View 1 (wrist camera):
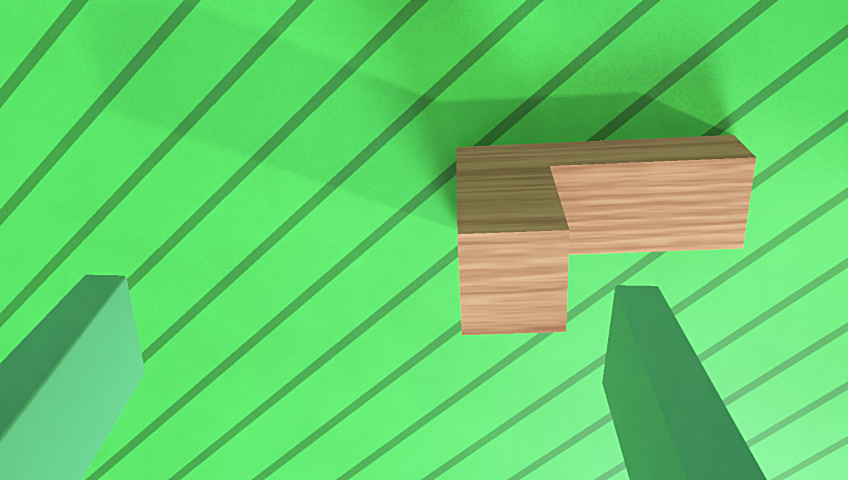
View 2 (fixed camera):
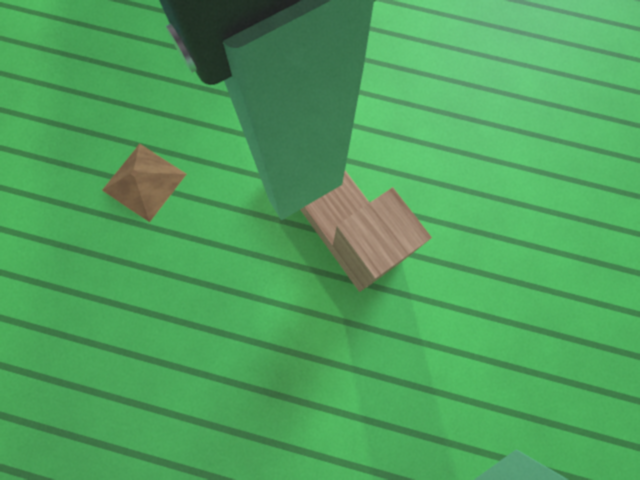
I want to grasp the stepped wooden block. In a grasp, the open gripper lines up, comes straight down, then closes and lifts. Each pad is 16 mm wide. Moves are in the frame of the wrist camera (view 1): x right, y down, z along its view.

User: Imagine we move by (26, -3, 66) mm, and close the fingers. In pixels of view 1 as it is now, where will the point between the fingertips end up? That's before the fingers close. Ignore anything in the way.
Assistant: (508, 280)

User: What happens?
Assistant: It's held firmly, and lifts cleanly.
